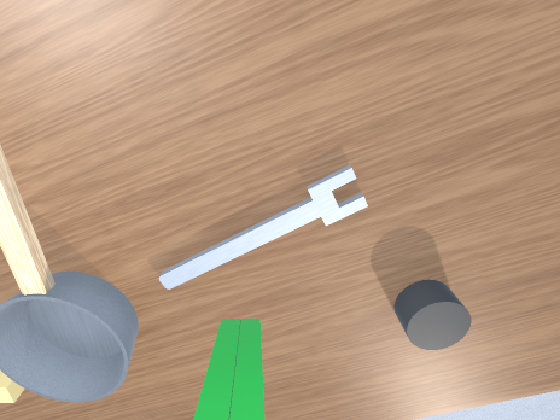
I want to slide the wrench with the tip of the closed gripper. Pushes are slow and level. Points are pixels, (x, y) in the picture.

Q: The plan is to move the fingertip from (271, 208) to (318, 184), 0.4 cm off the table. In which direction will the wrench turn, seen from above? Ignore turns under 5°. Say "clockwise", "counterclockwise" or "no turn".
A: no turn
